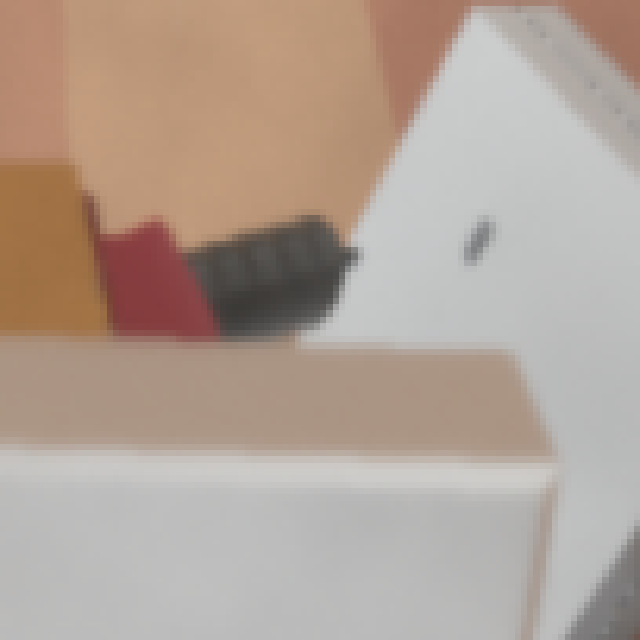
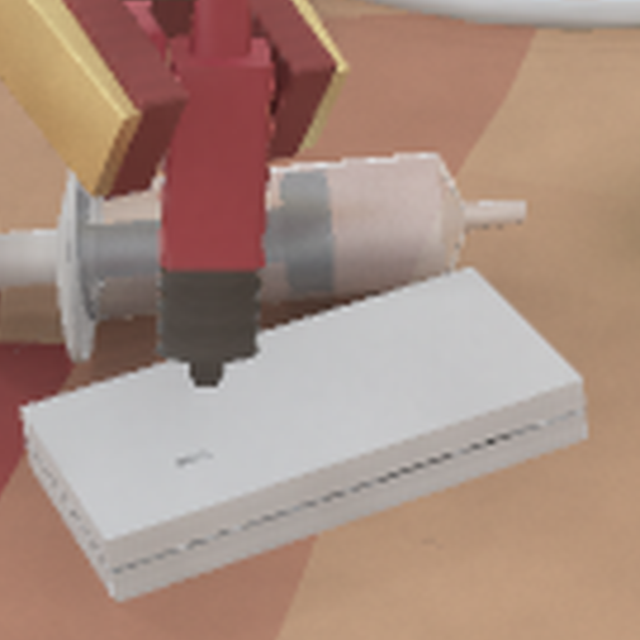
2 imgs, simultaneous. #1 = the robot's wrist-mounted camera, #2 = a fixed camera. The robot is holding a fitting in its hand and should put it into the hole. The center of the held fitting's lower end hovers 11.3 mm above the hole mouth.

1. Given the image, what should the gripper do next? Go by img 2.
Tilt the fitting's tail end 9 degrees to the left and 4 degrees nearer to the camera, pivoting on its leading end. Twist it 17 degrees anticlockwise, as seen from its tail end. Shift the fitting 3.1 mm to the left and 1.0 mm further from the camera. Then push it straight in.
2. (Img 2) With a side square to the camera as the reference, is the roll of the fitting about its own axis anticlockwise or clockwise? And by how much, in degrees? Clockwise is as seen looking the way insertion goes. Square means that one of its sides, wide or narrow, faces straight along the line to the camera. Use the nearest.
Unclear from this view: probably between 24 degrees clockwise and 37 degrees anticlockwise. I'd look again from closer, or from another side.
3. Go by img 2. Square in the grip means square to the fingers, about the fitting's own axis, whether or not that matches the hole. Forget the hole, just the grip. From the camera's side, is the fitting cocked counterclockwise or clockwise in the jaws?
clockwise
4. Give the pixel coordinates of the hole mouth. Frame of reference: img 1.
[478, 241]
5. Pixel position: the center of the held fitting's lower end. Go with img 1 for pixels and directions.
[352, 260]
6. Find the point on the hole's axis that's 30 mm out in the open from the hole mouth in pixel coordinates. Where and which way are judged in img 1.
[197, 267]
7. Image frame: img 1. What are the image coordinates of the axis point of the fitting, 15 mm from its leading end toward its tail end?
[202, 302]
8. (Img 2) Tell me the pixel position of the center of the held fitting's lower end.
[206, 385]
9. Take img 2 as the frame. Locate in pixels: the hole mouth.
[192, 458]
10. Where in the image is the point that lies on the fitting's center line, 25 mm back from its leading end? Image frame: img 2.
[213, 207]
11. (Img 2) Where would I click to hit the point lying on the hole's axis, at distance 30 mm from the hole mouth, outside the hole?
[163, 260]
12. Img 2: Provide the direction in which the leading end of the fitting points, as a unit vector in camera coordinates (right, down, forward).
[-0.11, 0.94, 0.31]
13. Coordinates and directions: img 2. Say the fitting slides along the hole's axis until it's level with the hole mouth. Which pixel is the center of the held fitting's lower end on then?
[216, 458]
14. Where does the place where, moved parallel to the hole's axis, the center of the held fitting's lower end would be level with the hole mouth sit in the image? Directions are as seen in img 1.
[452, 250]
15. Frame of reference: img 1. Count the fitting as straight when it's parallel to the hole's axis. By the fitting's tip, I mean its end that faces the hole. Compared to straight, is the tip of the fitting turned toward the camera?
Yes
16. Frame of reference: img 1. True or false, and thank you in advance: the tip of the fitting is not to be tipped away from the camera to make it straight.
False
